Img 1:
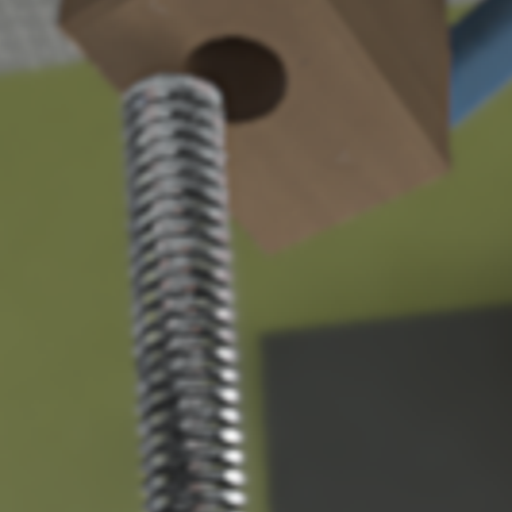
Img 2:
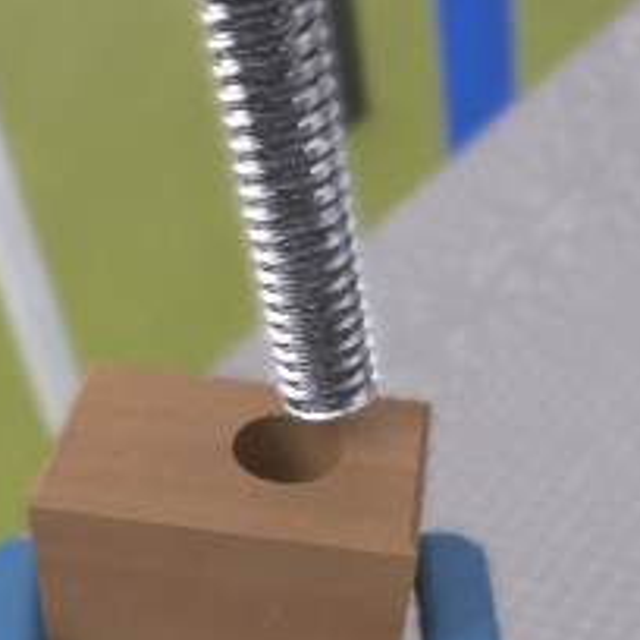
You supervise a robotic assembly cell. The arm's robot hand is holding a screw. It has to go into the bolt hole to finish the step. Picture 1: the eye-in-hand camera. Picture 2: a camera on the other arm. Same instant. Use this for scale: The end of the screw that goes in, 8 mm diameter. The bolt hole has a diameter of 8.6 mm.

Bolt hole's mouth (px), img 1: (233, 81)
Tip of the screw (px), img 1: (171, 102)
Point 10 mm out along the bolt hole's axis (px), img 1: (227, 179)
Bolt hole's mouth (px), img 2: (286, 447)
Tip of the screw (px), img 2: (330, 396)
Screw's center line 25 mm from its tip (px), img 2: (271, 68)
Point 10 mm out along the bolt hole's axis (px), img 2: (293, 338)
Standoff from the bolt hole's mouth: 3 mm
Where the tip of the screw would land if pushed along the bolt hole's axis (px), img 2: (328, 422)
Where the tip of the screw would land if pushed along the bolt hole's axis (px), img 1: (173, 78)
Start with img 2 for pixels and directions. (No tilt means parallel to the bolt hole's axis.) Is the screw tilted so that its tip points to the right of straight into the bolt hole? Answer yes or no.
yes
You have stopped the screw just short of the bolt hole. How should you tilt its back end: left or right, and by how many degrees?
Right, 13°
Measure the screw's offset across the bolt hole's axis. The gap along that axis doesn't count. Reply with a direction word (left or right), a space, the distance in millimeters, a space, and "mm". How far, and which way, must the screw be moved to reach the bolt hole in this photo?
left 3 mm
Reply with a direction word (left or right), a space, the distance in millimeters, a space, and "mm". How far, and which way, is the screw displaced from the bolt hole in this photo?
right 3 mm
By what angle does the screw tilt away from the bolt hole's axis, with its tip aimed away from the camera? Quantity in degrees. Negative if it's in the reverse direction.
-3
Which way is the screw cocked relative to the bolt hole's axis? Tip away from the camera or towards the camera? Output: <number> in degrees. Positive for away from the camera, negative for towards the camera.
-3
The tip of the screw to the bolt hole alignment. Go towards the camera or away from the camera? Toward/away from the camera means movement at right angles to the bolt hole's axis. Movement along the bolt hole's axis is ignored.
Towards
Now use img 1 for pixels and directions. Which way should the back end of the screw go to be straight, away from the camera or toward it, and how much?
Toward the camera, 12 degrees.
